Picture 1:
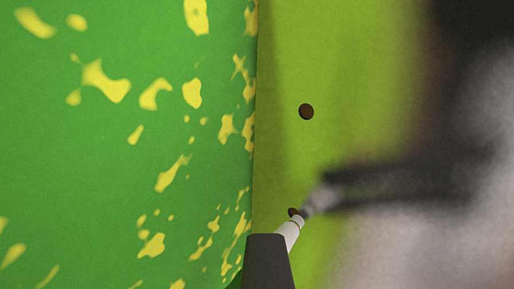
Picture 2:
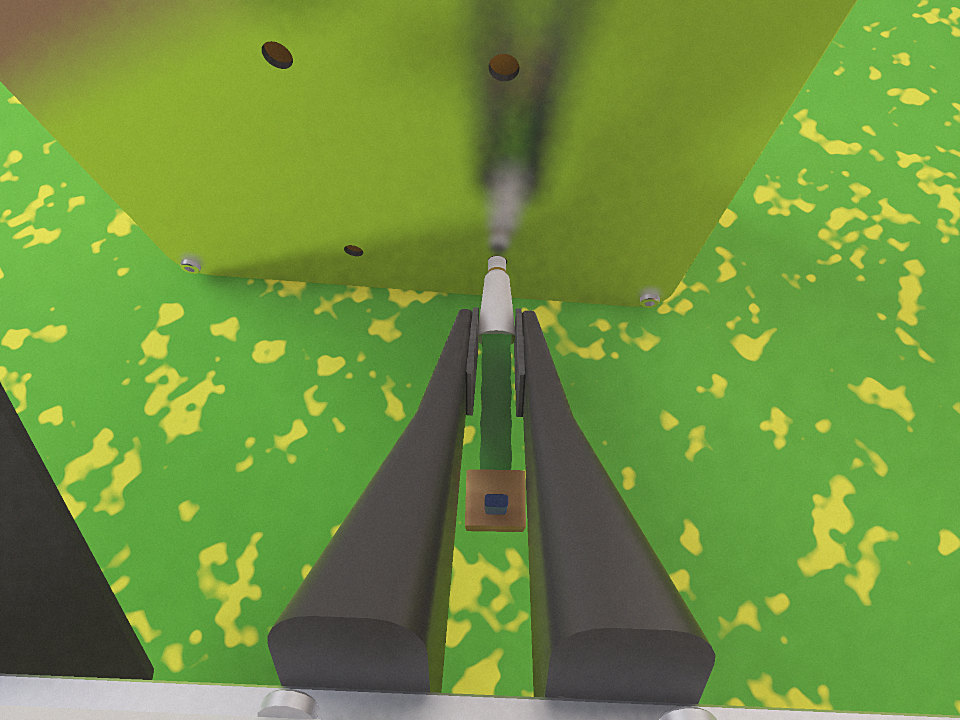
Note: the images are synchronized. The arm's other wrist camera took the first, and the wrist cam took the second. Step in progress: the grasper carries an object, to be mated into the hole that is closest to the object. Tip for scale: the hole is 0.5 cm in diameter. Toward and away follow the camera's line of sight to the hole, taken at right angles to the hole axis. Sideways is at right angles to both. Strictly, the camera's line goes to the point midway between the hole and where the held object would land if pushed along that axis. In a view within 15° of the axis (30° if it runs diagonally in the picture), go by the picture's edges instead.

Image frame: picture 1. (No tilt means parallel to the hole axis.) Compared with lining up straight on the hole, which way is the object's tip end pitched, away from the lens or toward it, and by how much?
Toward the lens, 4°

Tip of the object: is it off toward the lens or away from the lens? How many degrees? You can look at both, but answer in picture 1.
Toward the lens, 4°
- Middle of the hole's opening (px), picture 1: [293, 213]
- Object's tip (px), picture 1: [298, 220]
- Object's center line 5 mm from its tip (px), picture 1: [291, 229]
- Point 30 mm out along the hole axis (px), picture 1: [239, 272]
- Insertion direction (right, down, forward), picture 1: [0.58, -0.34, 0.74]
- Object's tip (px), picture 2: [497, 261]
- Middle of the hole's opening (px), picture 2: [497, 261]
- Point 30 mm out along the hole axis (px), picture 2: [487, 369]
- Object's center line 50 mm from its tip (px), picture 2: [495, 459]
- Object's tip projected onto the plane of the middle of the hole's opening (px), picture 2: [497, 254]
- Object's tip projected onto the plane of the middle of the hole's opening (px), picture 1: [301, 217]
